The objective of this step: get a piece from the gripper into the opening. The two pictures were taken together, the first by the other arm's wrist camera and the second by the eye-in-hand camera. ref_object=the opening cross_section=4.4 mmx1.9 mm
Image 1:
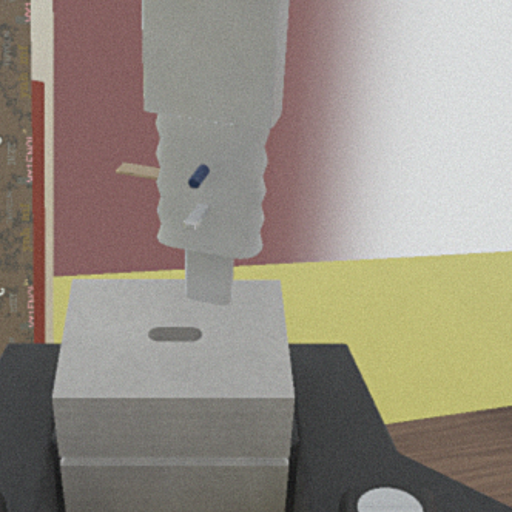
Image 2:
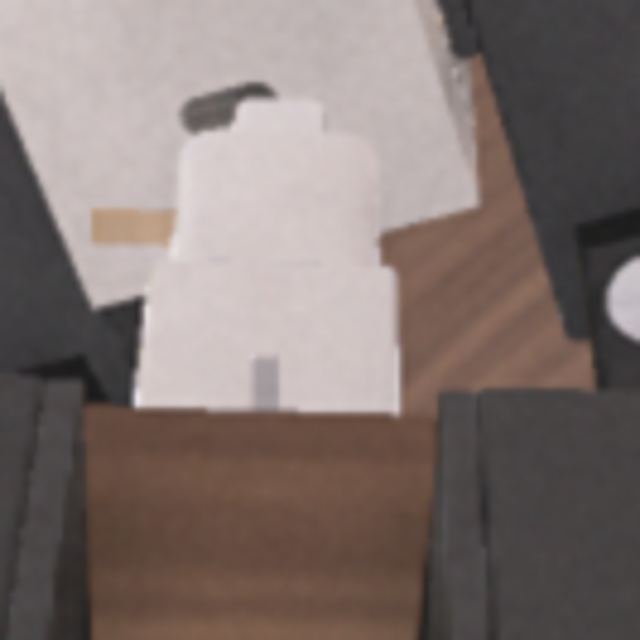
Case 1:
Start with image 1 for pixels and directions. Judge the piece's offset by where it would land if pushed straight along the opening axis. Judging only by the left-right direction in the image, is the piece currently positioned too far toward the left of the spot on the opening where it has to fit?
No
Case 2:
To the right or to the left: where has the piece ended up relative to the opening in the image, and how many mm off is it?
To the right, 2.7 mm
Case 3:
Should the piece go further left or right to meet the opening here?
left
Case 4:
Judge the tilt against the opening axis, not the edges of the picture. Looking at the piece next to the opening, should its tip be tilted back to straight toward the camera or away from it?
Its tip should be tilted back away from the camera.
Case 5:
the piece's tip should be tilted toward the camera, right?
no
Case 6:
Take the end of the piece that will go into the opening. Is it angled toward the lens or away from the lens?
Toward the lens
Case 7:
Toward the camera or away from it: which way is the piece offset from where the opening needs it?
Away
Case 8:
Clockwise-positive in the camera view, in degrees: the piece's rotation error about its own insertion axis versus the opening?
19°
